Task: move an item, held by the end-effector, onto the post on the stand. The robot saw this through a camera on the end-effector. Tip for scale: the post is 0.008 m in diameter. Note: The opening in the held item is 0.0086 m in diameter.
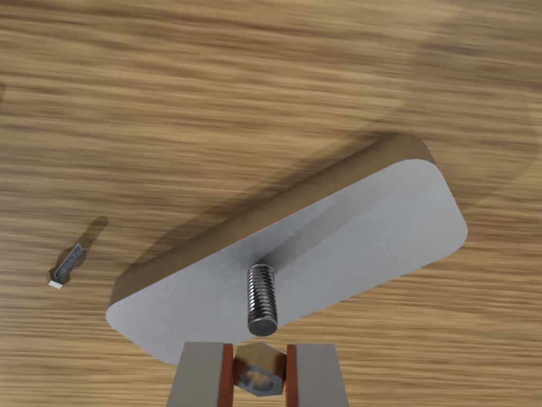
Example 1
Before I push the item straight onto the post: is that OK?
No. Swing the item's back end 15.9° right, pivoting on its leading end. Move the item 5.7 mm towards the camera. Then guide it straight on.
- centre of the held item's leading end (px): (263, 357)
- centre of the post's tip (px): (262, 328)
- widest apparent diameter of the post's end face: 29 px
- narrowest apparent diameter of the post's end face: 18 px
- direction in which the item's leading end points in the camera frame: [0.23, -0.62, 0.75]
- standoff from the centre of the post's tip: 5.0 mm
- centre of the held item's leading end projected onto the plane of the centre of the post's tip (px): (262, 341)
